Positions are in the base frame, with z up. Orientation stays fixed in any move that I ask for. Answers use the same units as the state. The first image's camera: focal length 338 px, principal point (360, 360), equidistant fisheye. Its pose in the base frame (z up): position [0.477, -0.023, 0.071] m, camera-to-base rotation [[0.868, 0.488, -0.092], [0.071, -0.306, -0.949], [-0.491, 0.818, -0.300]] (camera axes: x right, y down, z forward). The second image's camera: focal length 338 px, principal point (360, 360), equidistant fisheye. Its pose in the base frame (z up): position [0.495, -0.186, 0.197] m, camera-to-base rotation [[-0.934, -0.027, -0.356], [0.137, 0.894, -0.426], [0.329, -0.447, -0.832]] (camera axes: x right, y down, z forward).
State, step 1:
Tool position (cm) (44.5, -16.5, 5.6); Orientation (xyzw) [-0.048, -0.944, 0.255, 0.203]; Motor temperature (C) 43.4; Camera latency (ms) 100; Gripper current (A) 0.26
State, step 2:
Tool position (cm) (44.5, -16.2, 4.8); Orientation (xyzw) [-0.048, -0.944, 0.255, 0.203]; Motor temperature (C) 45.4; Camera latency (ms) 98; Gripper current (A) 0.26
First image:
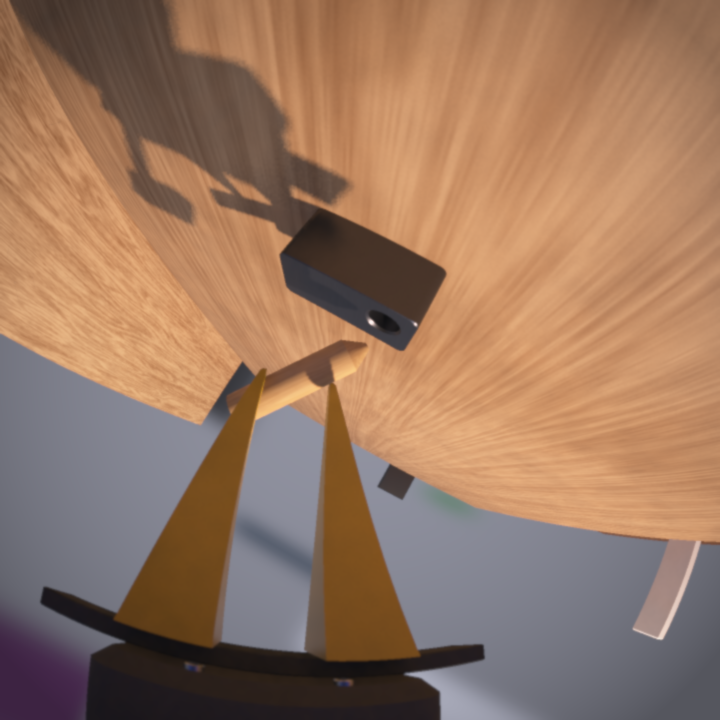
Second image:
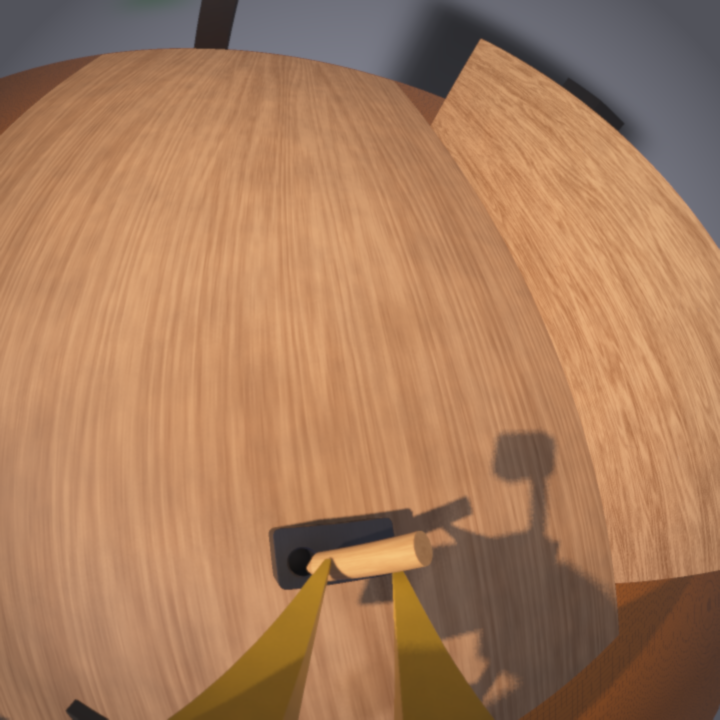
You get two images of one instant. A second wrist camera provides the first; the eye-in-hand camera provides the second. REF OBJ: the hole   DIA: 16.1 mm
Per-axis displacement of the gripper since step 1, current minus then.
(0.0, 0.3, -0.8)

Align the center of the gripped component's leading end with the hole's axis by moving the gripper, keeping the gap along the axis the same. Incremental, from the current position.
(0.0, -0.1, 0.0)
